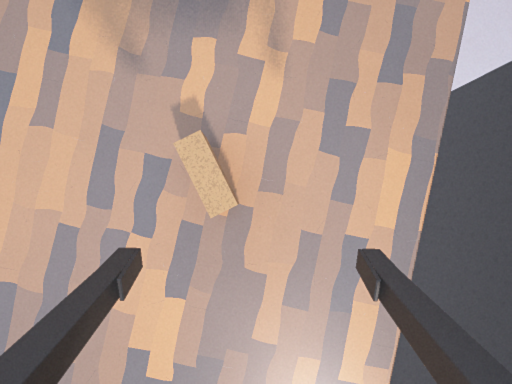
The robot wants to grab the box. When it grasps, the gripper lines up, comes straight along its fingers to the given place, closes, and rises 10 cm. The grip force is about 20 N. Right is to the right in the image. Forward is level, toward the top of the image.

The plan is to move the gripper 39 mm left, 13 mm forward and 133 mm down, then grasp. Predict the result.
A finger catches its edge, and pushes it aside.

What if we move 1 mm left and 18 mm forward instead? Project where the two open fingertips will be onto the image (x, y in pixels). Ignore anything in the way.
(140, 219) and (354, 221)
